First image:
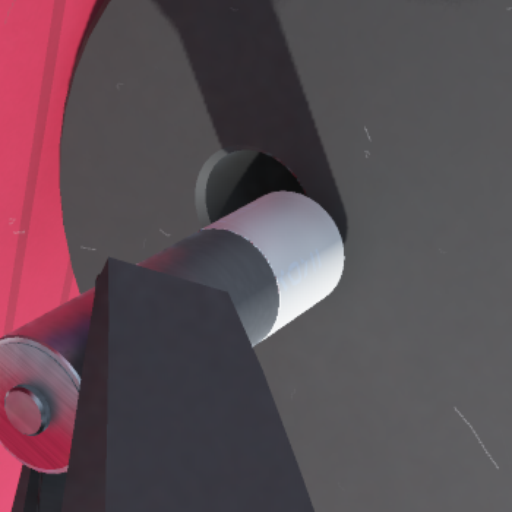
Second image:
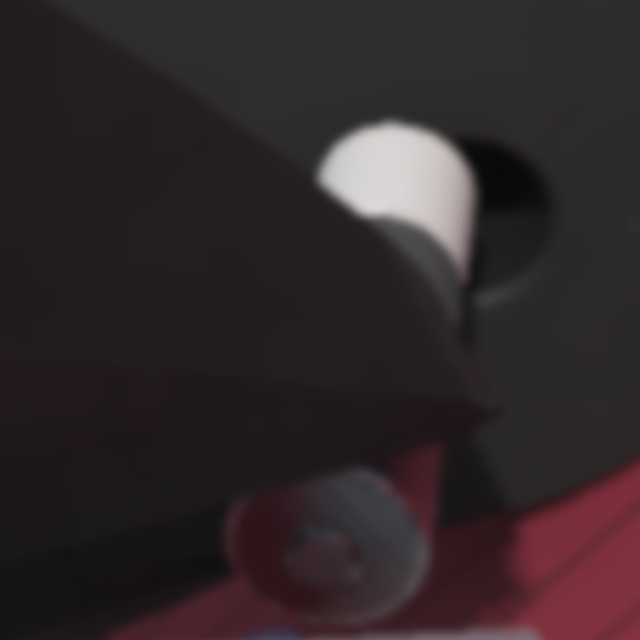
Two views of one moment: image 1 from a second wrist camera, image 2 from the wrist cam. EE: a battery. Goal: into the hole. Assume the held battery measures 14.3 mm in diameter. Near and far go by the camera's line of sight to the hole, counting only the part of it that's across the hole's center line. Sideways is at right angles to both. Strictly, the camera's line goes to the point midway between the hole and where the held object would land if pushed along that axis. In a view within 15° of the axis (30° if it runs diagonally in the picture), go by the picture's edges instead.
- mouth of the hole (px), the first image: (253, 213)
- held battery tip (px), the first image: (292, 247)
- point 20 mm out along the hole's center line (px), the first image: (156, 276)
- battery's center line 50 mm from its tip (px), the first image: (31, 407)
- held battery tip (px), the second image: (396, 195)
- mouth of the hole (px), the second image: (465, 224)
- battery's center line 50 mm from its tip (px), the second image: (325, 549)
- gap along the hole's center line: 3.0 mm
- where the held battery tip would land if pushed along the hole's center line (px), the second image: (396, 181)
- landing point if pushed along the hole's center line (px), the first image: (305, 238)
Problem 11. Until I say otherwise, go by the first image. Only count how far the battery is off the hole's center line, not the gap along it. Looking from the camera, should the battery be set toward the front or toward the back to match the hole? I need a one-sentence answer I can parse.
It should be set toward the back.
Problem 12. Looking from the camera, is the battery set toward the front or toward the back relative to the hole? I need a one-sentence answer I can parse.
It is set toward the front.
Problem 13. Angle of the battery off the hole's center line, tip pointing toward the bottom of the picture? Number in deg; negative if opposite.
2
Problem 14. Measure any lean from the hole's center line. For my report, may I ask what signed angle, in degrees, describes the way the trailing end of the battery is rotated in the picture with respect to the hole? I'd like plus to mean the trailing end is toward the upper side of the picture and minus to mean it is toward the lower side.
+2°
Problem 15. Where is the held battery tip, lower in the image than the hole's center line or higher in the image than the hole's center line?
lower
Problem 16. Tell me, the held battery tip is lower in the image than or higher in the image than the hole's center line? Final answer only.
lower
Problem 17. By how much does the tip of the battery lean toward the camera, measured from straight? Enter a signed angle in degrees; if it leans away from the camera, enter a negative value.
-6°
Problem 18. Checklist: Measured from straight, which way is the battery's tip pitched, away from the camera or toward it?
The tip is pitched 6° away from the camera.
